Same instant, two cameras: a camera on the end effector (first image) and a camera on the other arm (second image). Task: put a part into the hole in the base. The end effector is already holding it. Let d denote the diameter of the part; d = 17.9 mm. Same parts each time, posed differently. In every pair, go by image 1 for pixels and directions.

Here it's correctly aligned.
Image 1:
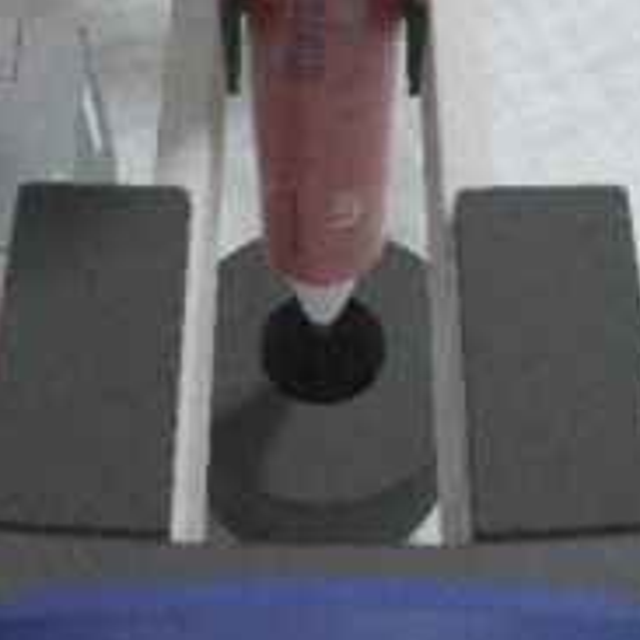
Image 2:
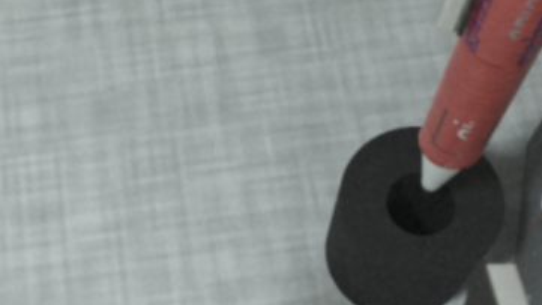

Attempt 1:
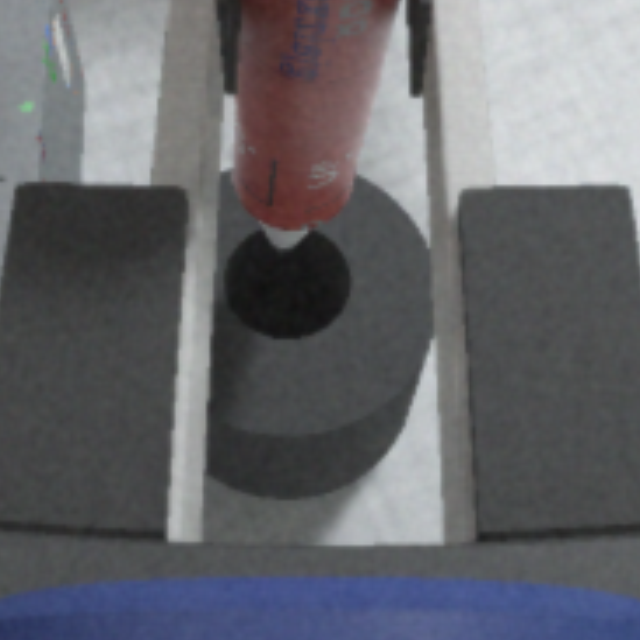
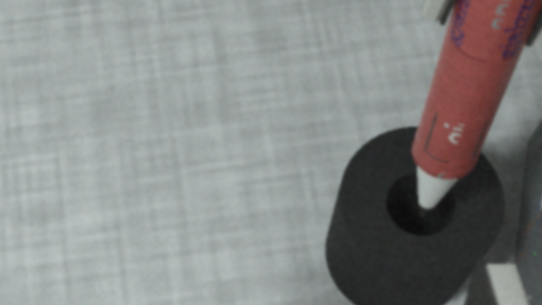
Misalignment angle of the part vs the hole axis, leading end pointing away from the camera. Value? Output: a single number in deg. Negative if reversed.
6
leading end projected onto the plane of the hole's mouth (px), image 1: (281, 255)

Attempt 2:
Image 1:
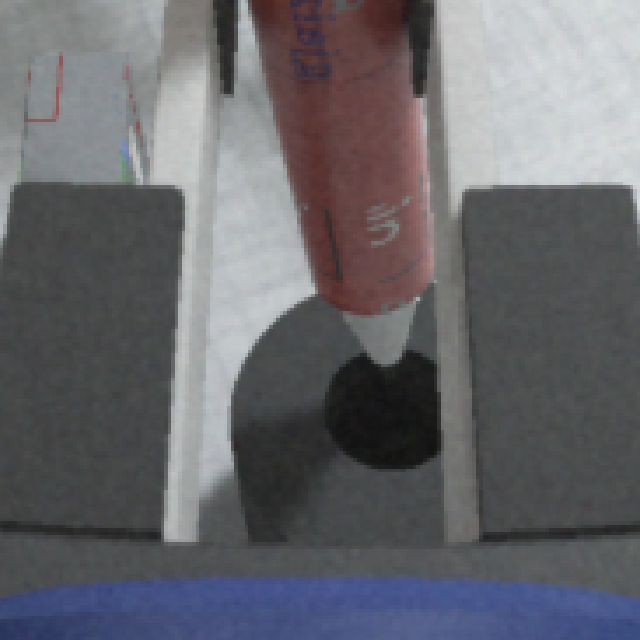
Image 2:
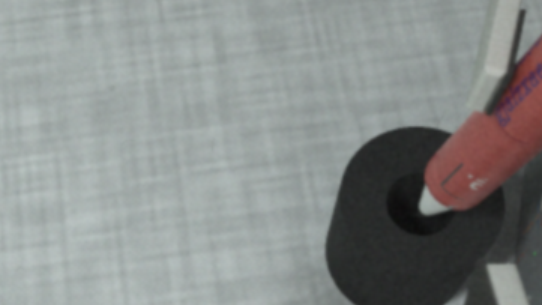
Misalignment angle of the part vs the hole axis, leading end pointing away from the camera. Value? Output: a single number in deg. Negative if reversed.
-5
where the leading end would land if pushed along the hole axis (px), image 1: (389, 380)
